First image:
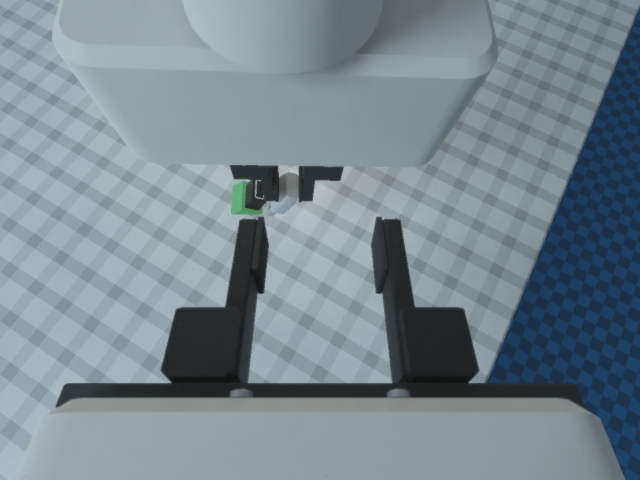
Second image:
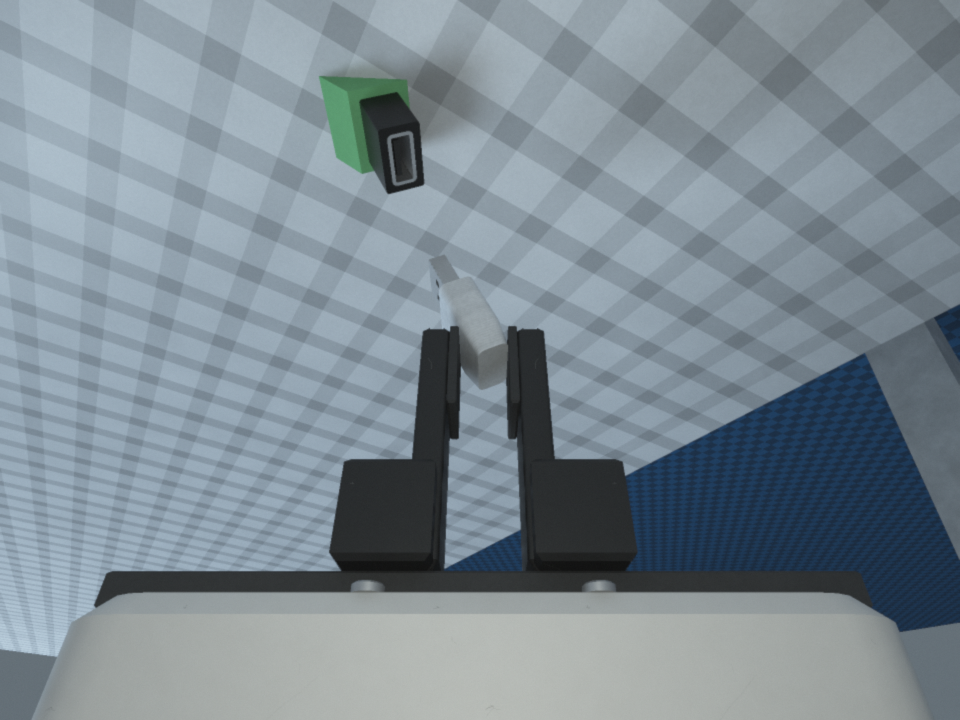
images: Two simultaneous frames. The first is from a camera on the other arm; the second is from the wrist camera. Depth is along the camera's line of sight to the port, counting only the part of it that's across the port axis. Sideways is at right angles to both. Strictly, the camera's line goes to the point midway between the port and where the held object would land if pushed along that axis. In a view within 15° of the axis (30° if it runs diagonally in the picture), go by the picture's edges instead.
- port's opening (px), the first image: (259, 189)
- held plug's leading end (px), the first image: (270, 206)
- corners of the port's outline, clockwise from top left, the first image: (256, 180), (263, 181), (262, 198), (256, 196)
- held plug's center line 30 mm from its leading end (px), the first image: (290, 187)
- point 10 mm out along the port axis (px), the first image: (265, 183)
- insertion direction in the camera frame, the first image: [-0.47, 0.29, 0.83]
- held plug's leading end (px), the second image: (438, 273)
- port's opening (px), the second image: (402, 159)
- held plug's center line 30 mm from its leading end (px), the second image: (487, 358)
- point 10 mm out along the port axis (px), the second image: (416, 181)
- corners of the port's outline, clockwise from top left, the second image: (390, 138), (409, 134), (413, 178), (396, 182)
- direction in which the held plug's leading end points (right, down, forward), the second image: [-0.42, -0.72, 0.55]
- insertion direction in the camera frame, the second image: [-0.41, -0.73, 0.55]
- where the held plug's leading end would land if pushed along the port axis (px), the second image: (410, 226)
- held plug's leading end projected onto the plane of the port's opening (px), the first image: (258, 218)
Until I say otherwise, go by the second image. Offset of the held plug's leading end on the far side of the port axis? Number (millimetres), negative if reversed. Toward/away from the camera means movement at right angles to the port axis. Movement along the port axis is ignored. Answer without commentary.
19.6
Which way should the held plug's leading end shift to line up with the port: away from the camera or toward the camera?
toward
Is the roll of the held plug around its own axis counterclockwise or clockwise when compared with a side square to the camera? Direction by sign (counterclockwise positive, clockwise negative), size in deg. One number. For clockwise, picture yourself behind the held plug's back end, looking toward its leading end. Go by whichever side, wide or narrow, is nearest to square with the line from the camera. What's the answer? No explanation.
-18
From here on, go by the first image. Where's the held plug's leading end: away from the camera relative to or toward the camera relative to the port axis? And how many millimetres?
toward, 16.9 mm
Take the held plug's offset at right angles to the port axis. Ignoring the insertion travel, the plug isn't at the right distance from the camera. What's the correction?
Move it farther from the camera.
